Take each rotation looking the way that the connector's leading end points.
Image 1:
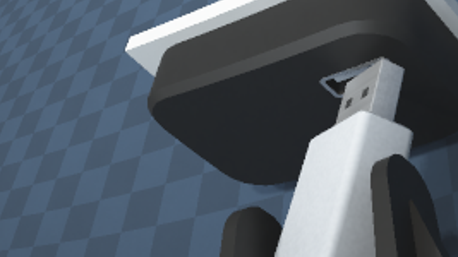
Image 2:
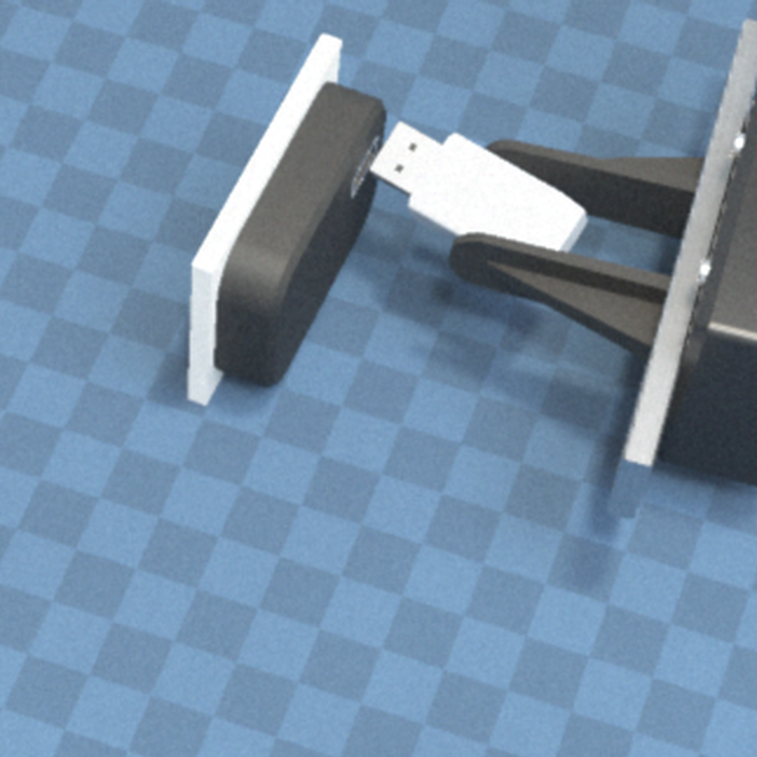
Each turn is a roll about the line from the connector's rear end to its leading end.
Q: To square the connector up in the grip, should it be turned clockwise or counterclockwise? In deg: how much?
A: 26° clockwise
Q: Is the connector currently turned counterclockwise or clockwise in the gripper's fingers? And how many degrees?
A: 26° counterclockwise
